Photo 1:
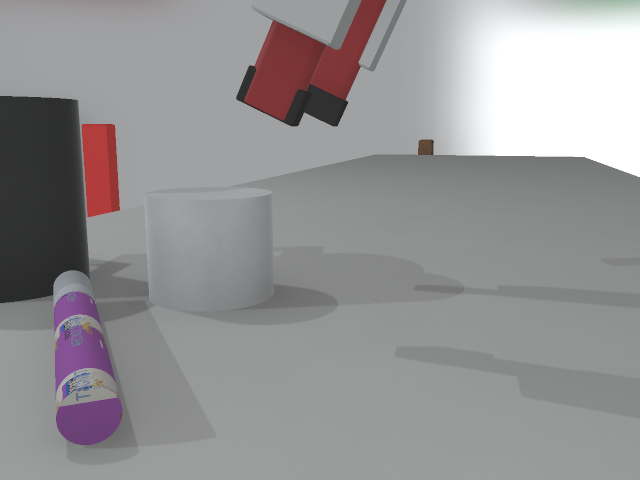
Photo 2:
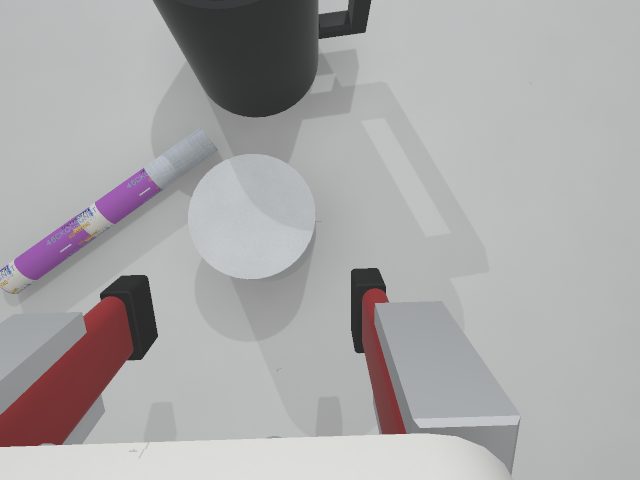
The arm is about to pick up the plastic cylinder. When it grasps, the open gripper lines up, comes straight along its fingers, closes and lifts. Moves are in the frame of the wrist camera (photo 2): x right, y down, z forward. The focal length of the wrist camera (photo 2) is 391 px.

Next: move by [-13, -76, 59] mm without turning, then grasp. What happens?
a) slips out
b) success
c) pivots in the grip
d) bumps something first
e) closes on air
a
